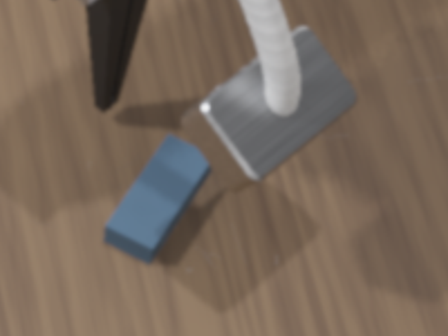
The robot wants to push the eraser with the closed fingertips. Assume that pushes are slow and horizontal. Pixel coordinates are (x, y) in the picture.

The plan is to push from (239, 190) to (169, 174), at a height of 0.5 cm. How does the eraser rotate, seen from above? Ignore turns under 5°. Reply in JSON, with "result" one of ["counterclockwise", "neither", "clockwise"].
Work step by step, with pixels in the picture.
In the picture, it goes mostly left.
The center of mass is at (159, 198).
The push's line passes above the center of mass.
Pushing left, above the center of mass, turns it counterclockwise.
Answer: {"result": "counterclockwise"}
